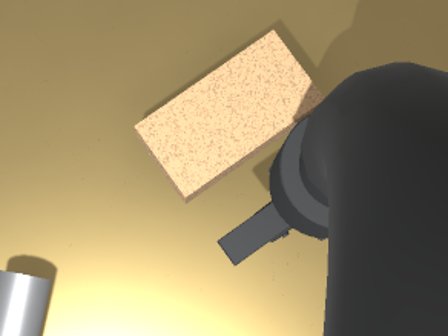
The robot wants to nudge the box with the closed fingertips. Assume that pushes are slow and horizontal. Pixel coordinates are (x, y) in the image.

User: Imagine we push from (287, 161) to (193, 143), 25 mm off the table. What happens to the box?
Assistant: It slides, and turns clockwise by about 25° (seen from above).
